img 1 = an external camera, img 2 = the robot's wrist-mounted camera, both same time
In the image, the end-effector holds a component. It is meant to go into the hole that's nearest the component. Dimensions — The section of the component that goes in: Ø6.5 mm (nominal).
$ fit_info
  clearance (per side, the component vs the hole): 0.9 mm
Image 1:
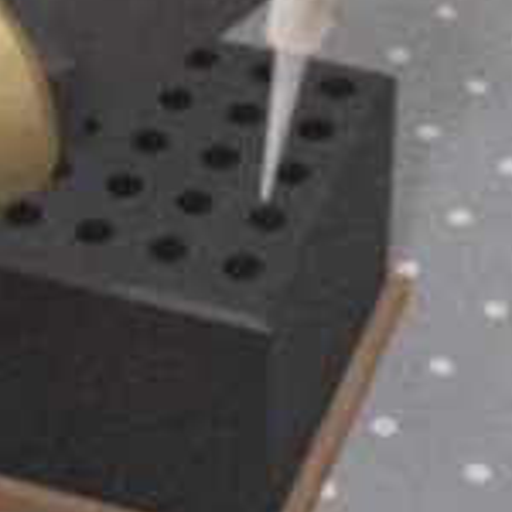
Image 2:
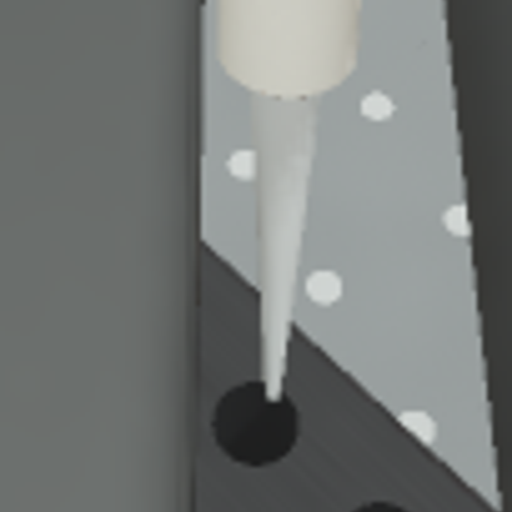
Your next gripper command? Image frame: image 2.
Tilt the component's back end 9° to the near side, pivoting on its tip. Move the component 1.5 mm left and 1.5 mm to the far side. Then push it straight in.
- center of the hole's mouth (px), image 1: (268, 219)
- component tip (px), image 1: (264, 197)
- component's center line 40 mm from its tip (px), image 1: (295, 35)
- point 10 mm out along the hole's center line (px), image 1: (268, 181)
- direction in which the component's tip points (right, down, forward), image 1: [-0.13, 0.87, 0.47]
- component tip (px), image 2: (272, 393)
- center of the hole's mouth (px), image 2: (255, 423)
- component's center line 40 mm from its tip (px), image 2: (287, 42)
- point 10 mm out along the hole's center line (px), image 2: (257, 359)
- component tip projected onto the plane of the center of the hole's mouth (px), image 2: (271, 439)
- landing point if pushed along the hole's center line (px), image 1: (264, 225)

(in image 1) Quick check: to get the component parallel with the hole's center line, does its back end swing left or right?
left

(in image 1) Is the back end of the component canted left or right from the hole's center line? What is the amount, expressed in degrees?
right, 8°
